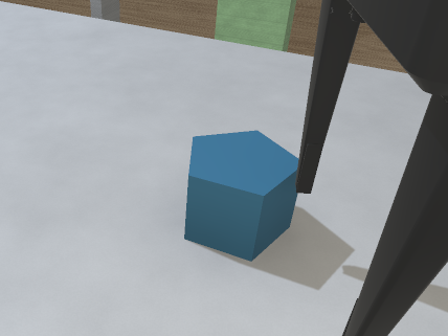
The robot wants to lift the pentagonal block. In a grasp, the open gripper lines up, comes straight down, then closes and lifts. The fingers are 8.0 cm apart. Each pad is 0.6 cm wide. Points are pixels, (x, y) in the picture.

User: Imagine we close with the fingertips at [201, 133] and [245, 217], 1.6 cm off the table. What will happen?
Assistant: A finger hits the pentagonal block on the way in.
